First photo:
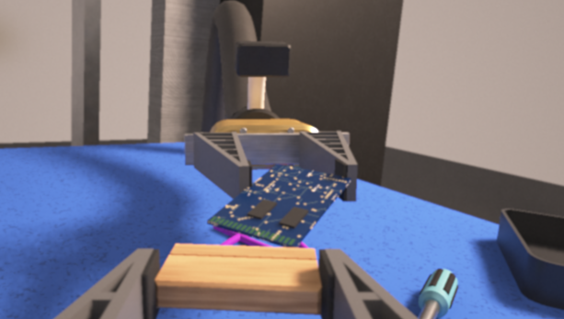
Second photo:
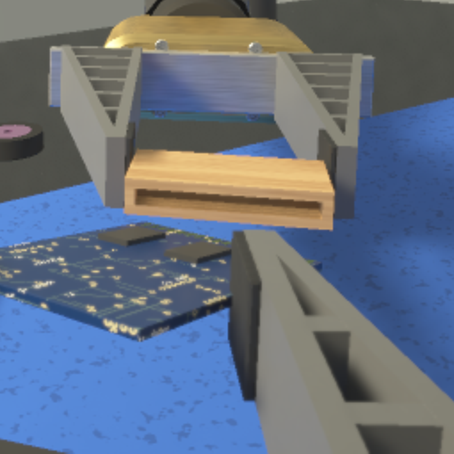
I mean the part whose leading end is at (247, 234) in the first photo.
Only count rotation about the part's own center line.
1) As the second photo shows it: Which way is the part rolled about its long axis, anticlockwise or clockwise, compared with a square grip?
Clockwise
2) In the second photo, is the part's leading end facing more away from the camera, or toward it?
Away
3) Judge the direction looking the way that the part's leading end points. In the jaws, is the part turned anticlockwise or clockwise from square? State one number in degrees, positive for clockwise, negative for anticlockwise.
+6
